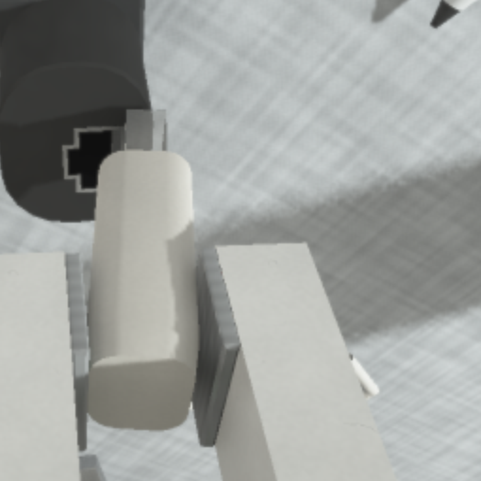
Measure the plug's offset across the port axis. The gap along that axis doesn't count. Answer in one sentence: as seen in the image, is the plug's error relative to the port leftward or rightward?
Its error is rightward.

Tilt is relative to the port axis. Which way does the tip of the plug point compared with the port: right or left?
Right

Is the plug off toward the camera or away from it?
toward

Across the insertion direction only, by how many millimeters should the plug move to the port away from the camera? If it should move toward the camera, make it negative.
+4.5 mm

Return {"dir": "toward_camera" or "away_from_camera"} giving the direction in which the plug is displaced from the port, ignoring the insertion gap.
{"dir": "toward_camera"}
